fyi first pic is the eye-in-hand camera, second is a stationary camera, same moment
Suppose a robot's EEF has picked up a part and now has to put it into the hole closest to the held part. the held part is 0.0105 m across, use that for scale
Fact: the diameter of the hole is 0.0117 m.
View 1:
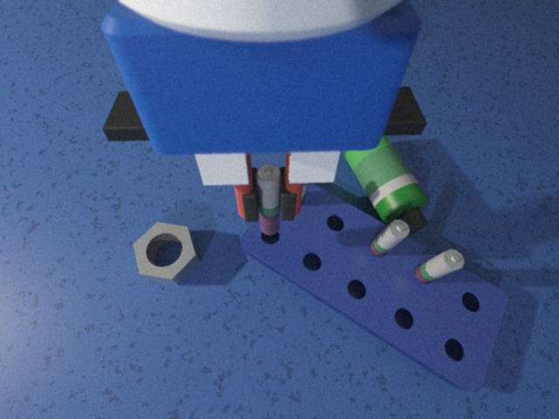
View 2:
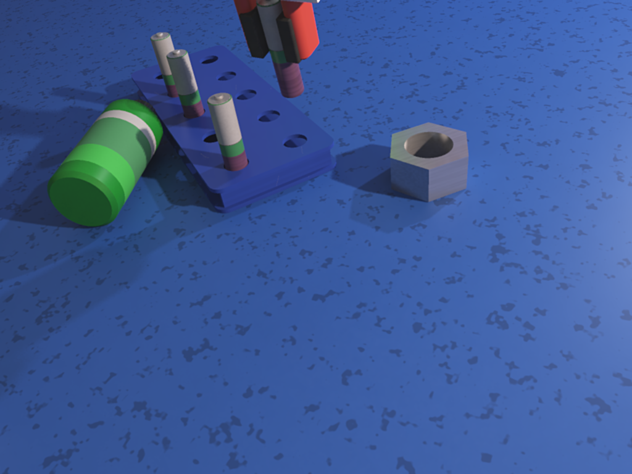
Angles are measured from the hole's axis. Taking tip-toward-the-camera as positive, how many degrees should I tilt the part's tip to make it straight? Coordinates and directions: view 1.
-11 degrees
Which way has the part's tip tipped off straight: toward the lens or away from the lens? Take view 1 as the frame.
Toward the lens, by 11°.
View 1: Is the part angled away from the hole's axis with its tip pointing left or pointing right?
right
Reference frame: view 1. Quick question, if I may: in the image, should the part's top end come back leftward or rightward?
It should come back 3° rightward.
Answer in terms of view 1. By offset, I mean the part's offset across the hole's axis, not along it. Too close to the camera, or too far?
Too close.
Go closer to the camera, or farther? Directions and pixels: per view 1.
Farther.
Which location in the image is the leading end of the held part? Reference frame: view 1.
[270, 227]
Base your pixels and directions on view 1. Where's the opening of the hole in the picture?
[270, 235]
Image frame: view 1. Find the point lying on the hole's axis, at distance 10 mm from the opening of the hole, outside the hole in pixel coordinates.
[270, 229]
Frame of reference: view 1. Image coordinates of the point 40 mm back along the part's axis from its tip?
[268, 178]
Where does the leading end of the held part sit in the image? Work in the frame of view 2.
[292, 91]
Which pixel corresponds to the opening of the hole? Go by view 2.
[294, 140]
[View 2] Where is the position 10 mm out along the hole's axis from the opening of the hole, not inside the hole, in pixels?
[291, 122]
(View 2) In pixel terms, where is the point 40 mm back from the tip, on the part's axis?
[271, 8]
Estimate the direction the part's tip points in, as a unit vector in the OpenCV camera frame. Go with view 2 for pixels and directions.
[0.17, 0.60, 0.78]
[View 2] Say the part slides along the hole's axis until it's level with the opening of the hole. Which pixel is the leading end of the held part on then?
[300, 136]
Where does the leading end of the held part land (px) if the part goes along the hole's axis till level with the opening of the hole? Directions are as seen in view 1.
[269, 241]
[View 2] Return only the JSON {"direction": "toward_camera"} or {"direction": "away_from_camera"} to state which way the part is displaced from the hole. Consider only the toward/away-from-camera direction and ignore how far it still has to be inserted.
{"direction": "away_from_camera"}
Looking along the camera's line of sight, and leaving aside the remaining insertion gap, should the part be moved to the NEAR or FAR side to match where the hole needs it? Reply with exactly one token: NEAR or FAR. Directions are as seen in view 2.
NEAR
